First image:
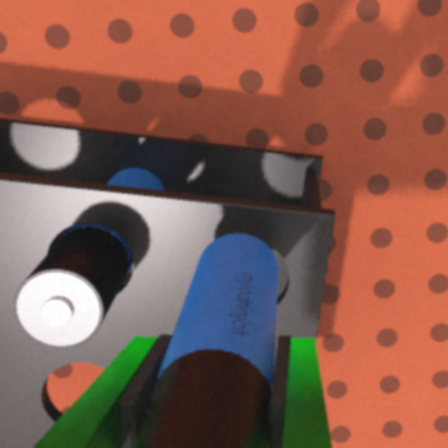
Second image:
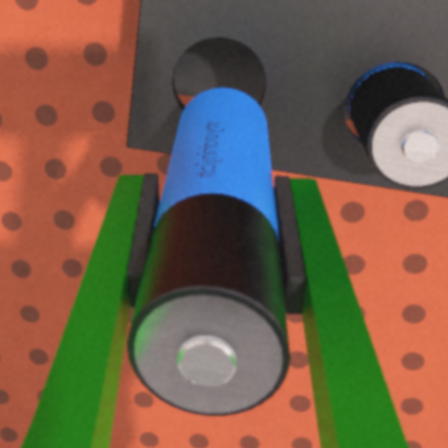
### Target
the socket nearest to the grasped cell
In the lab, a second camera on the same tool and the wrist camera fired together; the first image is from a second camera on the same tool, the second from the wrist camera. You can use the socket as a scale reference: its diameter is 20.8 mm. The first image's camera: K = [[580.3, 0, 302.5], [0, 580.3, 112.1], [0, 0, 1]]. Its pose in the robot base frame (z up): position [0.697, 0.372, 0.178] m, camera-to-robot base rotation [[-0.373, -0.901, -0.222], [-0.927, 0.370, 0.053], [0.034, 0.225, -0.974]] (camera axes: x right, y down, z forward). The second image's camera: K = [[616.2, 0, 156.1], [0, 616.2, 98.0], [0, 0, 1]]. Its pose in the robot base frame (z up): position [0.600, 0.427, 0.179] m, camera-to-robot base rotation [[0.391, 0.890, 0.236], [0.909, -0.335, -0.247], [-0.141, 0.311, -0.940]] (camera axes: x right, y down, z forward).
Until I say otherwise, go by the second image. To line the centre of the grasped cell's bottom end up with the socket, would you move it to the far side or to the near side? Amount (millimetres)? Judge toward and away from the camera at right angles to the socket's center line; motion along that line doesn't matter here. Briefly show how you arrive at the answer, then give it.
The second image: tip at [222, 128], socket at [218, 83]
The first image: tip at [238, 270], socket at [247, 279]
Let g be the gap along the axis, d the offset away from the second image's camera, and s the offset to the right in the second image
s ≈ 2.2 mm
In the second image it looks 9.2 mm out along the axis: 0.29 g + 0.96 d - 0.03 s = 9.2
In the first image it looks -1.6 mm out along the axis: 0.49 g - 0.87 d + 0.01 s = -1.6
Solving: g = 9.0 mm, d = 6.9 mm
So: 6.9 mm to the near side
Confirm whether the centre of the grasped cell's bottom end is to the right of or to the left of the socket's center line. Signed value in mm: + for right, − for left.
2.2
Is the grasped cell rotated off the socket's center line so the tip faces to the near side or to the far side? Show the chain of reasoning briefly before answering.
If it were straight, the grasped cell would be seen about 21° from end-on
It's seen about 23° from end-on
Its back end leans 23 - 21 = 2° to the far side, so its tip points to the near side
So: Near side
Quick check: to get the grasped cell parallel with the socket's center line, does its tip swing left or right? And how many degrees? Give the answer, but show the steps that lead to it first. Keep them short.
Tip at [222, 128]
50 mm back along its center line: [212, 274]
If it were straight, that would be at [207, 262]
The difference has a component of 6.5 px right
At about 7.54 px/mm, that's 6.5 / 7.54 = 0.9 mm
Its back end leans asin(0.9 / 50) = 1° that way, so its tip points left
So: 1 degree right
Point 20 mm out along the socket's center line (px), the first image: [241, 326]
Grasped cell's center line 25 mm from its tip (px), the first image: [226, 332]
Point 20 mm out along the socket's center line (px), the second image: [213, 113]
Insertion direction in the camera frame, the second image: [0.14, -0.31, 0.94]
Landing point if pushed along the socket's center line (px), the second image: [224, 113]
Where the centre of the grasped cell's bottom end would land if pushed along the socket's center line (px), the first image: [240, 252]
